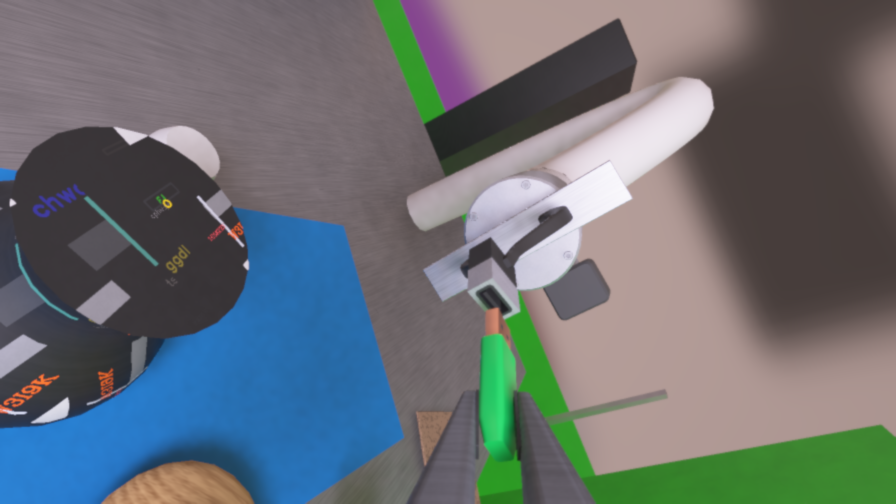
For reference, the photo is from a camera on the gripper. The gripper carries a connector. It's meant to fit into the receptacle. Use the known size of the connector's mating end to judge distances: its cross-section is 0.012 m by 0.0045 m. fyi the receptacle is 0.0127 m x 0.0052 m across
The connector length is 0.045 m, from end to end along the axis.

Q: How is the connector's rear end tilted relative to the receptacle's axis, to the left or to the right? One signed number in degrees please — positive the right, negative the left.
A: -2
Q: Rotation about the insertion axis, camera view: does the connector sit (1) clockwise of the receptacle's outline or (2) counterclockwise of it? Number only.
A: 1
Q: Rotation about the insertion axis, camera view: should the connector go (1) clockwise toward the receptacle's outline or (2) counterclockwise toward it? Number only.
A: 2
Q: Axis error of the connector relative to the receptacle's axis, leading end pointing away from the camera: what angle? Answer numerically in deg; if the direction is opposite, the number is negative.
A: -6
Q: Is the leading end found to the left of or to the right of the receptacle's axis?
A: Right
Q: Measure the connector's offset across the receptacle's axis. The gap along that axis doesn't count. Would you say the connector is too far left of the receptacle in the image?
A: No
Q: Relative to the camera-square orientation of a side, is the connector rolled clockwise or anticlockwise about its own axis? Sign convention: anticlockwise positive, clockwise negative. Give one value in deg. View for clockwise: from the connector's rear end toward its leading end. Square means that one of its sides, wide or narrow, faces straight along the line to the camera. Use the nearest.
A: 19
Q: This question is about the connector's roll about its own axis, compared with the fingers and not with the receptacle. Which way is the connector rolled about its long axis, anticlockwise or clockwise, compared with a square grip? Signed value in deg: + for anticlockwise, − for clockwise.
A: 21
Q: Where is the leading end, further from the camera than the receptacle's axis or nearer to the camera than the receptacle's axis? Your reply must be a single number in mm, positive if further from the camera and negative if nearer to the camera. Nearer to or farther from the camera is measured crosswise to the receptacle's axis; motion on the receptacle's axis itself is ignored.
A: -1.3
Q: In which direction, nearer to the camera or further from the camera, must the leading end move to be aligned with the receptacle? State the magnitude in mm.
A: 1.3 mm further
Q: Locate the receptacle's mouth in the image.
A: (494, 301)
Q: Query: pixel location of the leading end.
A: (497, 320)
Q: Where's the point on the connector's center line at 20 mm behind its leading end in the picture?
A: (498, 369)
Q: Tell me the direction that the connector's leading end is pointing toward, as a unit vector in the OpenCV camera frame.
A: [0.08, -0.62, 0.78]
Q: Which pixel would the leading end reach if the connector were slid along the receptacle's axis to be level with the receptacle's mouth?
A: (496, 298)
